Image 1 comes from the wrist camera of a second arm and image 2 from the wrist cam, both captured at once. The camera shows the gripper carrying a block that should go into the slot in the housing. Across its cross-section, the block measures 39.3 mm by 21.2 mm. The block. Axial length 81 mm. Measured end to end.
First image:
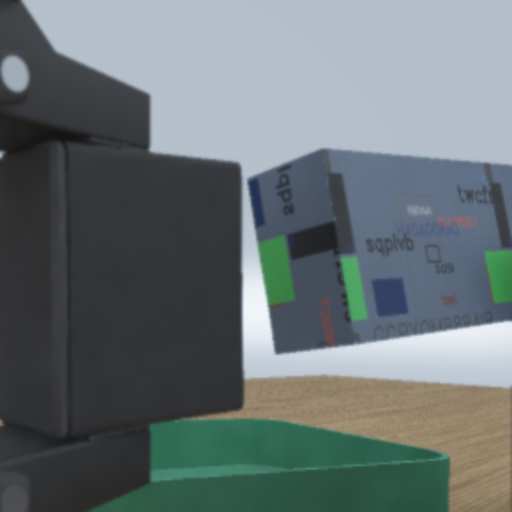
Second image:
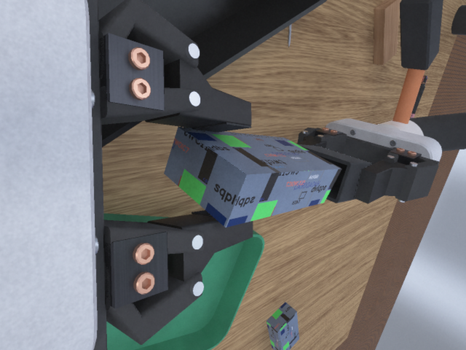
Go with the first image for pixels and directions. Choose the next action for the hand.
Tilt the block's back end 2.0° toward the bottom of the picture, pivoting on its leading end. Twist it 9.6° counterclockwise, as seen from its back end. Shift the block 6 mm toward the bottom of the picture and 4 mm to the far side. Then guide it straight in.
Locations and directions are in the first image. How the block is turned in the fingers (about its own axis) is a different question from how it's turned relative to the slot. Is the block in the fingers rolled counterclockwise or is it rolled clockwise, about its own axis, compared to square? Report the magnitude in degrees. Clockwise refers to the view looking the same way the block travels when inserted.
clockwise, 29.1°
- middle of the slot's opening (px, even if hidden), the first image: [195, 286]
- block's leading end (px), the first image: [297, 256]
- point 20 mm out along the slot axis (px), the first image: [268, 284]
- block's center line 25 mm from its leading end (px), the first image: [371, 253]
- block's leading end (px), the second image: [303, 168]
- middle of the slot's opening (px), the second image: [313, 171]
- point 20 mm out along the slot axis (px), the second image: [297, 172]
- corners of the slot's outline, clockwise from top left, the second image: [292, 146], [347, 165], [335, 199], [283, 177]
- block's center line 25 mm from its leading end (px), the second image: [280, 170]
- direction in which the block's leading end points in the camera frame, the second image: [0.64, -0.05, 0.77]
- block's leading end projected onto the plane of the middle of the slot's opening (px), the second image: [323, 168]
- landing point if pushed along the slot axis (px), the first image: [210, 254]
